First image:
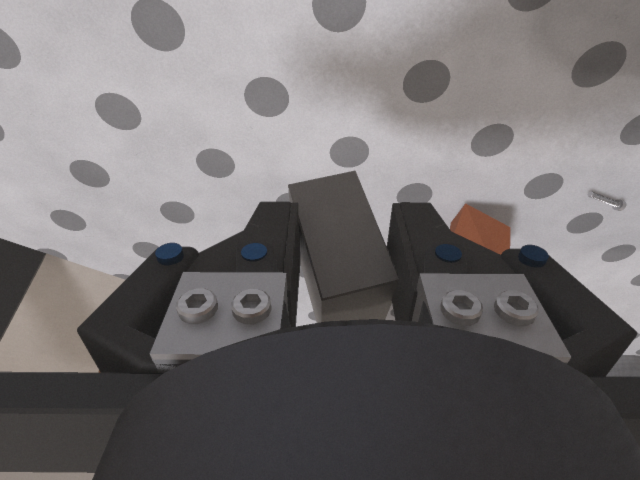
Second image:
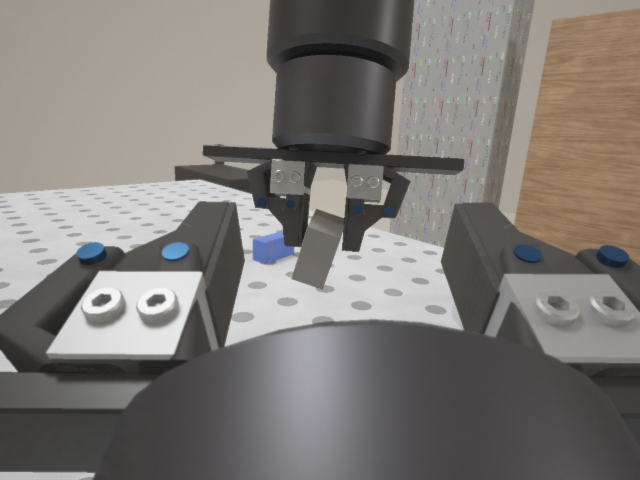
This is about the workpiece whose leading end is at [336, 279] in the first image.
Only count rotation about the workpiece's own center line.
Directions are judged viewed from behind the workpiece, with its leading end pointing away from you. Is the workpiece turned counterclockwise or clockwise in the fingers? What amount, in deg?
15.5° counterclockwise
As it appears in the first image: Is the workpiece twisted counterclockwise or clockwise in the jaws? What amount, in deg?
15.5° counterclockwise
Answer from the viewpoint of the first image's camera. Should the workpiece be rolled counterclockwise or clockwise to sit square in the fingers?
Clockwise
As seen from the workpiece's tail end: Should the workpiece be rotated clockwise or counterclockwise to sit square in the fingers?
Clockwise
